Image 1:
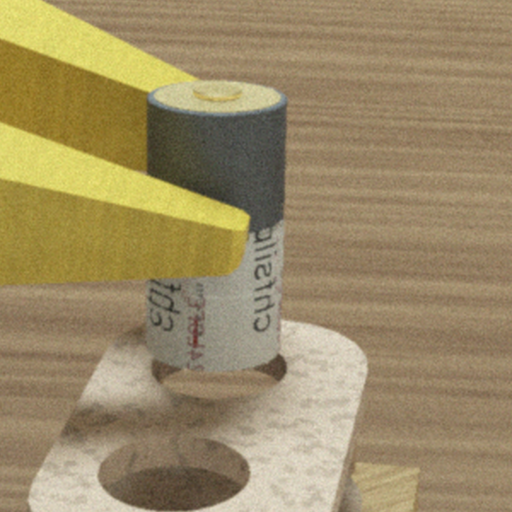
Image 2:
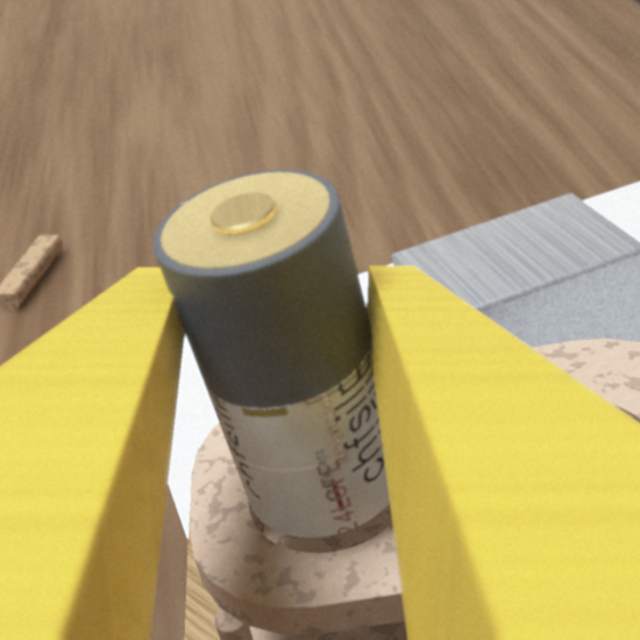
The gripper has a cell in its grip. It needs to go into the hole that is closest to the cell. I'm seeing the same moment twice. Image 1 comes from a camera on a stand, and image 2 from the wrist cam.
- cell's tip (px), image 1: (213, 347)
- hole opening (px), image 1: (219, 366)
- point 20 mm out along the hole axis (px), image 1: (220, 272)
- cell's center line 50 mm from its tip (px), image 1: (217, 95)
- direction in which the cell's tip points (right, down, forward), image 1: [-0.03, 0.96, 0.28]
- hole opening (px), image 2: (326, 490)
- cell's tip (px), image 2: (325, 476)
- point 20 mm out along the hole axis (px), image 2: (308, 399)
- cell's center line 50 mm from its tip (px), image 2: (244, 217)
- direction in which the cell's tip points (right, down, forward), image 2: [0.24, 0.79, 0.56]
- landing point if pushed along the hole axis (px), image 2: (329, 495)
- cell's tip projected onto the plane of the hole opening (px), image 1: (213, 367)
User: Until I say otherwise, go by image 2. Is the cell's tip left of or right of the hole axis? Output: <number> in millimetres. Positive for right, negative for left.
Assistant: 0
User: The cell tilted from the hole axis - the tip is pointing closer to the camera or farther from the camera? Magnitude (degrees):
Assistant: 0°
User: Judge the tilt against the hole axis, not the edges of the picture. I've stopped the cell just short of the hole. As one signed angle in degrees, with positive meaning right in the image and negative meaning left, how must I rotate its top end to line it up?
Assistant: 4°
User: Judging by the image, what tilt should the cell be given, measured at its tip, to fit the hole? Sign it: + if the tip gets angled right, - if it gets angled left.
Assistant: -4°
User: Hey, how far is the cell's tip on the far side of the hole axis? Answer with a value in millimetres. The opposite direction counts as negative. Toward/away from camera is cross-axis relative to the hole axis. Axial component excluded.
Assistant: -1
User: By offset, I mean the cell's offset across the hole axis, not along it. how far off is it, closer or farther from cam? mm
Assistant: closer, 1 mm
